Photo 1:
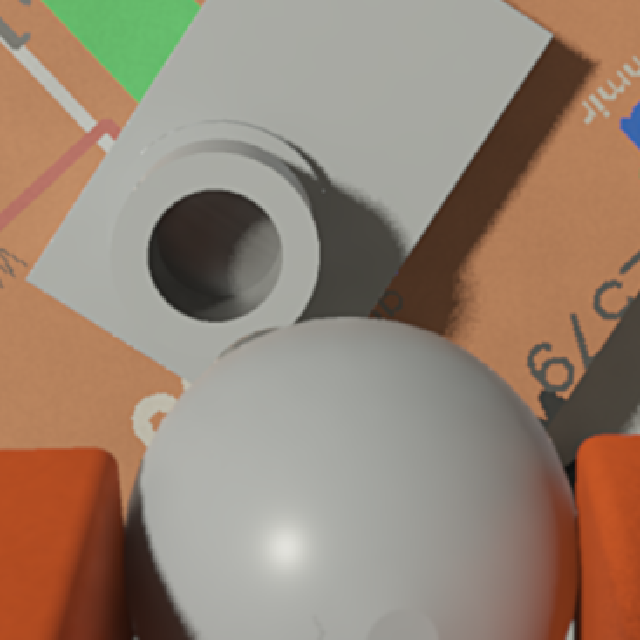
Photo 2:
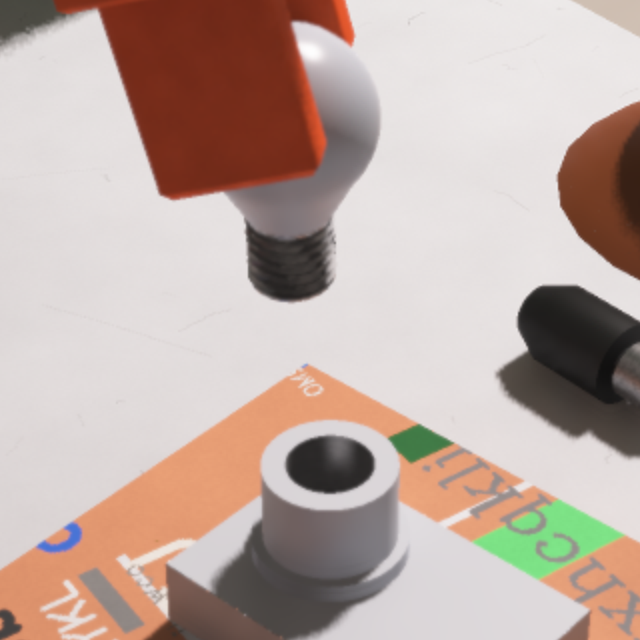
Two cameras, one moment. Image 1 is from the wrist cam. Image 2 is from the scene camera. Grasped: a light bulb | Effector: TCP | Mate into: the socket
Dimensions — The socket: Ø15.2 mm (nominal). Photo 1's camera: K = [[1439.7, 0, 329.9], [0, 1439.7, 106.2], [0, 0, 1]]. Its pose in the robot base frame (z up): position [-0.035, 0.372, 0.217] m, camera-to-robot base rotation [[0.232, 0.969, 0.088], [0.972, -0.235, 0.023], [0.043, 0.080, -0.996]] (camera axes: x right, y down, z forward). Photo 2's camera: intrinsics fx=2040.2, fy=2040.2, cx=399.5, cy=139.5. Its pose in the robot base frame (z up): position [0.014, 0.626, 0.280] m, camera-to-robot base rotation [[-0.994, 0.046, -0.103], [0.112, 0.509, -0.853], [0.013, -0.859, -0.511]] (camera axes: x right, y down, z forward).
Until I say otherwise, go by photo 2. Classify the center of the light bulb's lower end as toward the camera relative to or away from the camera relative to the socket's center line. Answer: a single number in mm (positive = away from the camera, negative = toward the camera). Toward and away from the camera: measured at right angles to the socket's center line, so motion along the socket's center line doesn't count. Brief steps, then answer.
Leading end at [292, 274], socket at [330, 463]
Gap along the axis ≈ 42.8 mm
Pushed straight in, it lands at [296, 487]
Its miss has a component of 23.3 px toward the camera
Scale that way ≈ 3.9 px/mm
Offset = 23.3 / 3.9 = 6.0 mm
Answer: -6.0
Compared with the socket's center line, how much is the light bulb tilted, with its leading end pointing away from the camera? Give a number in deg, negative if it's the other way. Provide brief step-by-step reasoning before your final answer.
If it were straight, the light bulb would be seen about 55° from end-on
It's seen about 48° from end-on
Its back end leans 55 - 48 = 7° toward the camera, so its leading end points away from the camera
Answer: 7
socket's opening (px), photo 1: [215, 256]
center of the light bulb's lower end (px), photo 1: [279, 405]
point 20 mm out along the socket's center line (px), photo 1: [207, 293]
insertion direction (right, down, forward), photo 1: [-0.04, -0.08, 1.00]
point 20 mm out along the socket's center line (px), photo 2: [329, 368]
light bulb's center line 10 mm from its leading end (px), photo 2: [290, 226]
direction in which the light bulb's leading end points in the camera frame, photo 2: [0.00, 0.78, 0.62]
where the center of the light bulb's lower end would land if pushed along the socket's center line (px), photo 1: [276, 296]
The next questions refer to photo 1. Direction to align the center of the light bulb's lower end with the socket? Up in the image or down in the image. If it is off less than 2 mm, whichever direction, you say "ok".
up
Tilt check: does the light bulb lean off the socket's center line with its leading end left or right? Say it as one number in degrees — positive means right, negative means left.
-8
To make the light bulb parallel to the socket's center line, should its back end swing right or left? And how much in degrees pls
8° left
